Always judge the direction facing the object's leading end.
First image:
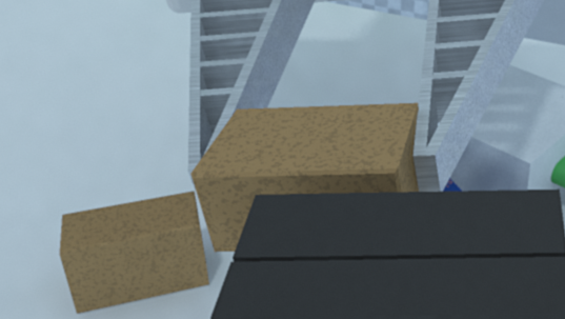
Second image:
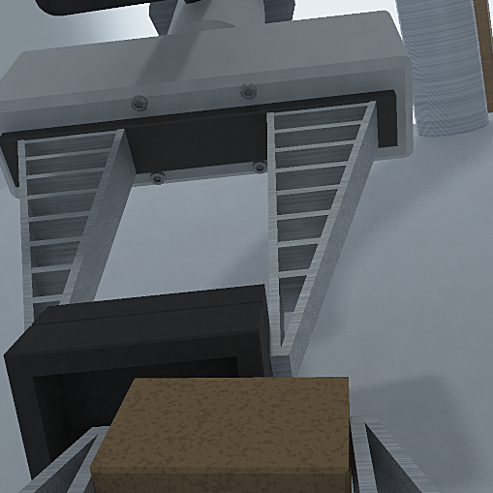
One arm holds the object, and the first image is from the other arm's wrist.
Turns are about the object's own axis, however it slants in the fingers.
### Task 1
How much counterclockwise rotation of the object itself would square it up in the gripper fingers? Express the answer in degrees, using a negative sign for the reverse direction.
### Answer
0
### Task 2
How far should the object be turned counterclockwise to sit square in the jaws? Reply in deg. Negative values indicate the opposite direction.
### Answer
0
